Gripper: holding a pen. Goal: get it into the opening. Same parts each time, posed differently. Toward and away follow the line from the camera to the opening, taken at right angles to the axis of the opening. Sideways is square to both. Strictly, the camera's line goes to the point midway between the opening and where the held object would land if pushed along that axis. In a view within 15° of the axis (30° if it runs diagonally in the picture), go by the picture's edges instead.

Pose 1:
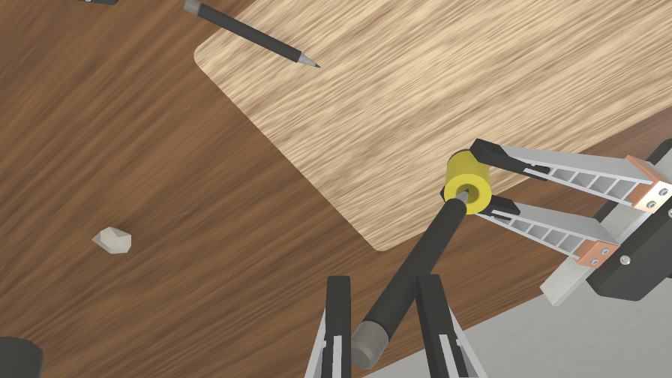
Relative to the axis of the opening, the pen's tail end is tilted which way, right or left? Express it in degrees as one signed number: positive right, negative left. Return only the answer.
-15
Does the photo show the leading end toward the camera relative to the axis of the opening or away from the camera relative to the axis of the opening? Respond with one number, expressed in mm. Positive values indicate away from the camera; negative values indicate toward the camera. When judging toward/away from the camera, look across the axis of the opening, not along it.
-2
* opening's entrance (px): (467, 194)
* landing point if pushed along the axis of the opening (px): (467, 189)

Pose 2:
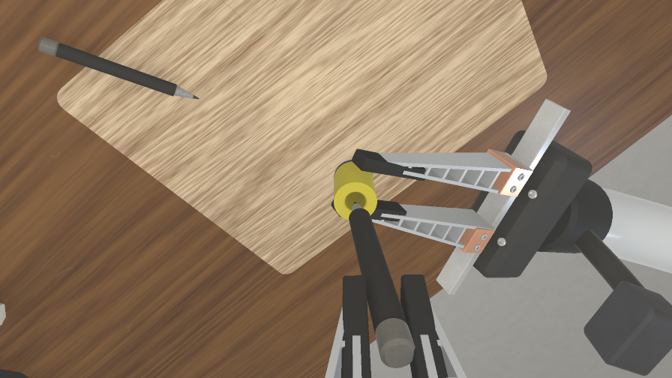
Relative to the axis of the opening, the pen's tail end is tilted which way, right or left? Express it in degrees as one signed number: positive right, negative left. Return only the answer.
4
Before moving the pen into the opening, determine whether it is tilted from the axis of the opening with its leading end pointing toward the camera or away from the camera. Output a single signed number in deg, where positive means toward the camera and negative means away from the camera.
-4
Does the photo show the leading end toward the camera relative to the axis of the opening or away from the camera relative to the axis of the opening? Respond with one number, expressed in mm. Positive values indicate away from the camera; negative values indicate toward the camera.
0
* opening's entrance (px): (355, 202)
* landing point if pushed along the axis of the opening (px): (355, 201)

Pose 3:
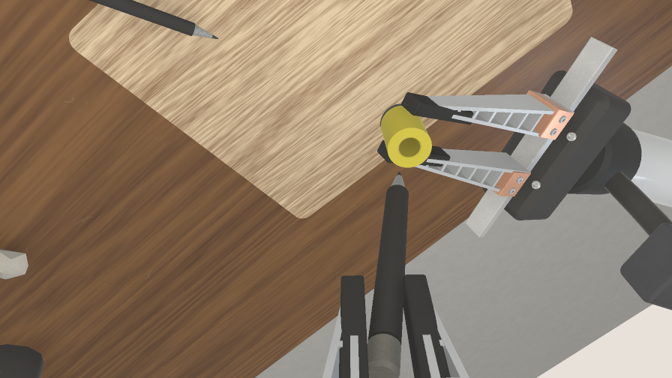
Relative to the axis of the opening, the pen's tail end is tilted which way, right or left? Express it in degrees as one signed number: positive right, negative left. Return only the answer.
-10
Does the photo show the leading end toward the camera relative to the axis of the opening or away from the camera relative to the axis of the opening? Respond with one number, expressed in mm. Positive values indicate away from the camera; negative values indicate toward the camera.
5
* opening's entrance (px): (409, 148)
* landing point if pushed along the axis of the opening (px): (396, 163)

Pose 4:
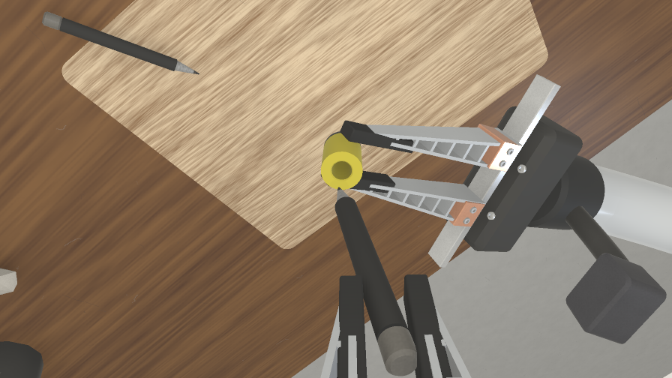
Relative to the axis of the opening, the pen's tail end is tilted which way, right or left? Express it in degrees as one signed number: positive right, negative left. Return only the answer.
10
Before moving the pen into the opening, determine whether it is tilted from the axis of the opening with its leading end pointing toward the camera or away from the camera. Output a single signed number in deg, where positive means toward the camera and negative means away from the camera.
-1
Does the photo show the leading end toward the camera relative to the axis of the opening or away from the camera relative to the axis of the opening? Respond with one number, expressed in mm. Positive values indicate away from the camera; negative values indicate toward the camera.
2
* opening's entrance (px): (341, 171)
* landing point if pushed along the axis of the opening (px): (339, 174)
